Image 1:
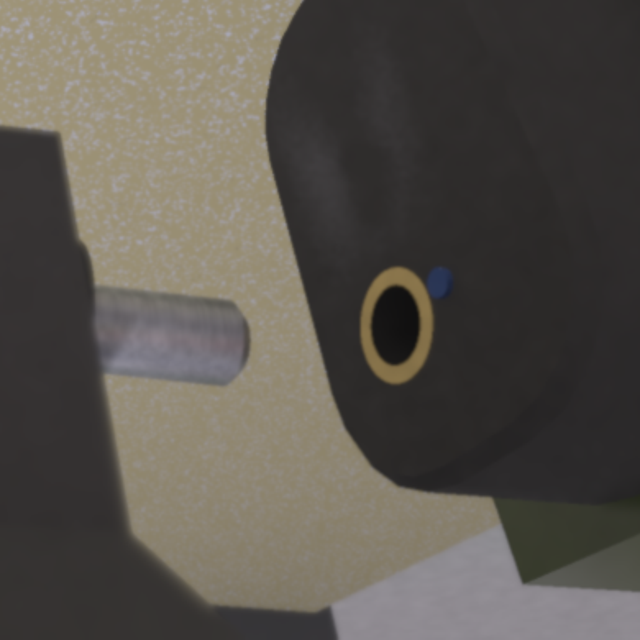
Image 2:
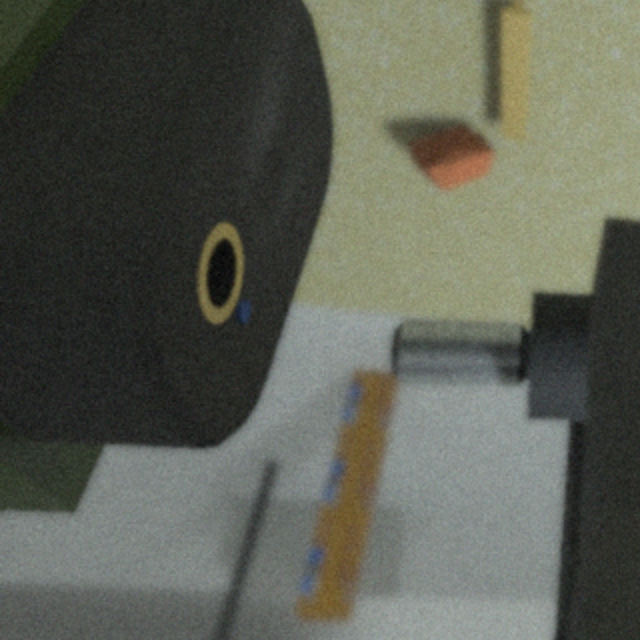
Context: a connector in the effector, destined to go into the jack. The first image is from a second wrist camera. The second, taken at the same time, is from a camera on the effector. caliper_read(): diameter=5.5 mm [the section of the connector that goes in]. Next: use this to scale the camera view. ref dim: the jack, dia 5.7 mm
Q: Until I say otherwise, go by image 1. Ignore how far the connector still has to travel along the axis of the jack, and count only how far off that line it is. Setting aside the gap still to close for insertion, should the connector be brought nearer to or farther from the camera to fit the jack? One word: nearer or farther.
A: farther
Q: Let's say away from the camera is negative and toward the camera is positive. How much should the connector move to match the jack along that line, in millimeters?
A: -5 mm
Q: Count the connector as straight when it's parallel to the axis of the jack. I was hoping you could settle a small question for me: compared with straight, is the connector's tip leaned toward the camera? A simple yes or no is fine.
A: Yes
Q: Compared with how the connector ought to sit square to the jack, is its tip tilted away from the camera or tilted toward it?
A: Toward it
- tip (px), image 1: (237, 344)
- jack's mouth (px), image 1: (395, 325)
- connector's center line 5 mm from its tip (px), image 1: (160, 335)
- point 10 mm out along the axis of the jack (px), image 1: (260, 312)
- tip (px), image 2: (394, 350)
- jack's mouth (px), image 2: (221, 273)
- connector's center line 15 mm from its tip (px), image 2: (576, 356)
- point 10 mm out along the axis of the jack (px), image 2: (351, 283)
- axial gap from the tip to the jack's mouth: 14 mm
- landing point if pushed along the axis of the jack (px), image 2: (214, 338)
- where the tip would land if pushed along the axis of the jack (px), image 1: (438, 362)
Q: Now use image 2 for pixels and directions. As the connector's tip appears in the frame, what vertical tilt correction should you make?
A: Tip tilted up
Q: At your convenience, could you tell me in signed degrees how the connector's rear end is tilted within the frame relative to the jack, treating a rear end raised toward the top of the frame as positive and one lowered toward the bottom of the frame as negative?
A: +2°
